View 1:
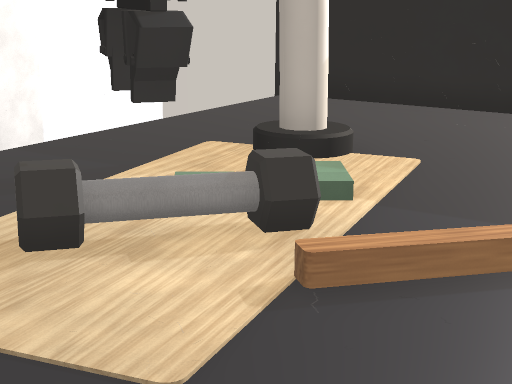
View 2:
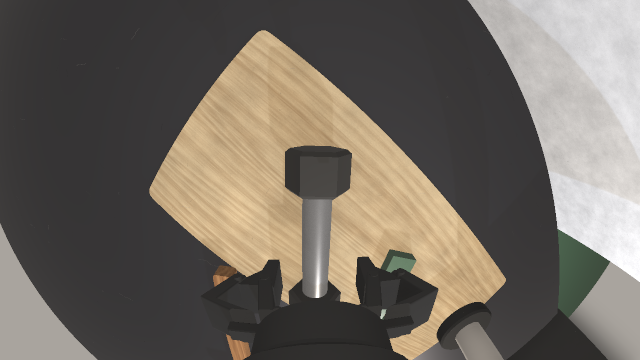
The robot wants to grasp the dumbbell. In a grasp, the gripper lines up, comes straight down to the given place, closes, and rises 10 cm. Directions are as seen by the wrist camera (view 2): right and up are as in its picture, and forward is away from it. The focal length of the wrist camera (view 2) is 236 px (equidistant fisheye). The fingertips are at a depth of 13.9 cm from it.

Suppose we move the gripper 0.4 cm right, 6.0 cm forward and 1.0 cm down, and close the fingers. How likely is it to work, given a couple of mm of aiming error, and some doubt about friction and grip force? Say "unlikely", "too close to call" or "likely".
too close to call
